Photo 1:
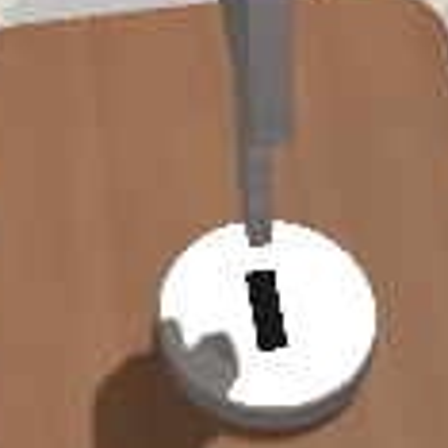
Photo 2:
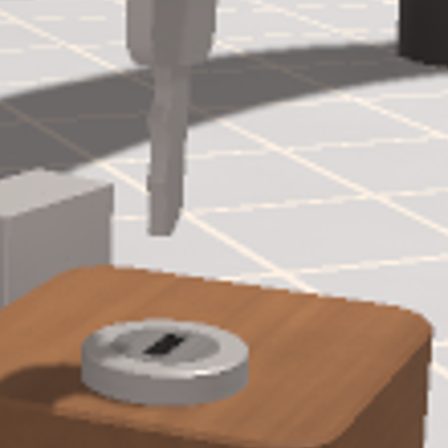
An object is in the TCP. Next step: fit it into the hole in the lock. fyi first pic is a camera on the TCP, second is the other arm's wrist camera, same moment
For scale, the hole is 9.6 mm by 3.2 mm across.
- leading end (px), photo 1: (259, 235)
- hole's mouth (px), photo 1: (266, 310)
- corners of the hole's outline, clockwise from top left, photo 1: (244, 272), (274, 269), (289, 349), (258, 352)
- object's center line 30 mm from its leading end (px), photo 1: (251, 11)
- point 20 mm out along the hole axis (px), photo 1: (271, 206)
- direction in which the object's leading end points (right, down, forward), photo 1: [0.18, 0.70, 0.70]
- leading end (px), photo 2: (159, 234)
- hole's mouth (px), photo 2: (165, 345)
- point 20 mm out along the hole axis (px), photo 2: (170, 202)
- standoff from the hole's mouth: 15.5 mm
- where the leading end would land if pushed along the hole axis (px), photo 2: (156, 344)
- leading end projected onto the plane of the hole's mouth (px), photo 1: (255, 313)
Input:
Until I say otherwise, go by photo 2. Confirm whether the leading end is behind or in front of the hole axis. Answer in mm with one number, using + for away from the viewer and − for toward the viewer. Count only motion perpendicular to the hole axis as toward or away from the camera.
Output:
+0.1
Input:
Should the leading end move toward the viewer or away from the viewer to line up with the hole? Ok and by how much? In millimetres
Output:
toward, 0.1 mm
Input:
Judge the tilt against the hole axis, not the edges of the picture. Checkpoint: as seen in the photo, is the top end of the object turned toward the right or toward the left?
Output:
right
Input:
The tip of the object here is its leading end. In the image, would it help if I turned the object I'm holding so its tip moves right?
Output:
Yes
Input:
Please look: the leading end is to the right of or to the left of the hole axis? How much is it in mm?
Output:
left, 1.2 mm
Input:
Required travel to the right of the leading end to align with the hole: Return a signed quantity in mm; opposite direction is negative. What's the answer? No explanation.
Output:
+1.2
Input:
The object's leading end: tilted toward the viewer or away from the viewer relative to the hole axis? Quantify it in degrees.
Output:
toward, 8 degrees
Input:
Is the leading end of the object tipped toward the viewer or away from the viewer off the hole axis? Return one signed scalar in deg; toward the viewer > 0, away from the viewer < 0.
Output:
+8
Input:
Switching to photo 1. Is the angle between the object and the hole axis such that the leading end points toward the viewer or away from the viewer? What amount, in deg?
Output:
toward, 8 degrees
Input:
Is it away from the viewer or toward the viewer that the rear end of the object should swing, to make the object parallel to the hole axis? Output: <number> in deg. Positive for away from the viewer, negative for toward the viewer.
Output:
-8
